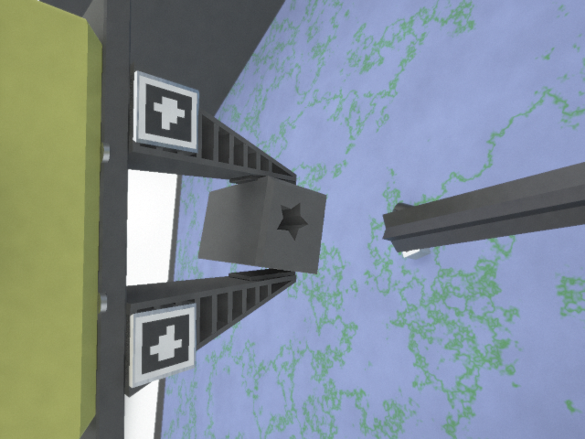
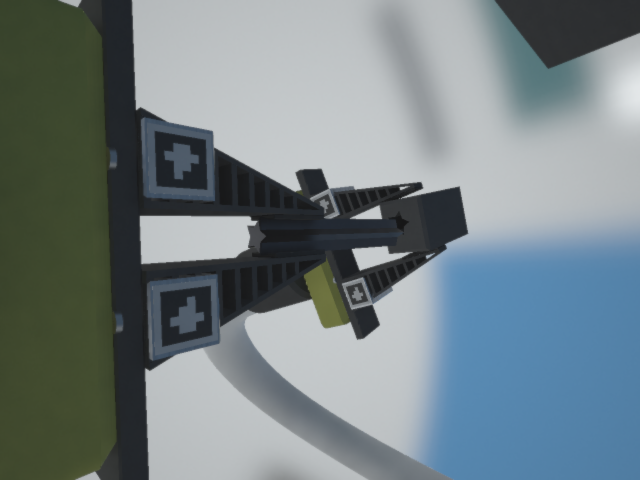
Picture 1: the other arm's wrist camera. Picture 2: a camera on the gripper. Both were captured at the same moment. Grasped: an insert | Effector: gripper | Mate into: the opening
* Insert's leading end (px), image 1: [392, 231]
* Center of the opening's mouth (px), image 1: [292, 220]
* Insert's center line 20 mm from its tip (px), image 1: [460, 217]
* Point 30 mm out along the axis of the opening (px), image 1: [360, 215]
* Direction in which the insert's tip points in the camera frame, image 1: [-0.62, 0.20, 0.76]
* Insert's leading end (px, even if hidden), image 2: [392, 232]
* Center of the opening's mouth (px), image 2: [398, 223]
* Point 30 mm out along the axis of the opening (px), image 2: [364, 233]
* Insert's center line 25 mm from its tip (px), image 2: [357, 233]
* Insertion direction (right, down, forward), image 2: [0.68, -0.19, 0.70]
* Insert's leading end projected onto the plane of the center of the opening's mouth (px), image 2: [423, 222]
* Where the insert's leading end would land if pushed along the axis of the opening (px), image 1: [324, 232]

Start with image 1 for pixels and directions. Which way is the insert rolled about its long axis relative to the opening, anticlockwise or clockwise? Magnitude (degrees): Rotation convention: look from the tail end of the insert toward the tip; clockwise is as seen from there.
5.1 degrees clockwise

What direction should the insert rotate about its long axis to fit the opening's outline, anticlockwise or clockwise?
Anticlockwise

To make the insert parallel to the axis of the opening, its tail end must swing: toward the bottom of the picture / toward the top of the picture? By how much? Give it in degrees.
9.0 degrees down

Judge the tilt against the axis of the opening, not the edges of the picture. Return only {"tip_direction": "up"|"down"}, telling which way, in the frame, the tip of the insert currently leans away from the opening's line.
{"tip_direction": "down"}

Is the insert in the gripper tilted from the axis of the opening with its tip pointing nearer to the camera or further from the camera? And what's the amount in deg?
2.3 degrees nearer

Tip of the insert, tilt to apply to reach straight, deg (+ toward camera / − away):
-2.3°

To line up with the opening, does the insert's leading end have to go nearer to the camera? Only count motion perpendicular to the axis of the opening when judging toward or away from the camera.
Yes

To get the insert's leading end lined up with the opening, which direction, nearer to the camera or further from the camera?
Nearer

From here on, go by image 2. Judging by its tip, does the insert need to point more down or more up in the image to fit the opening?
up
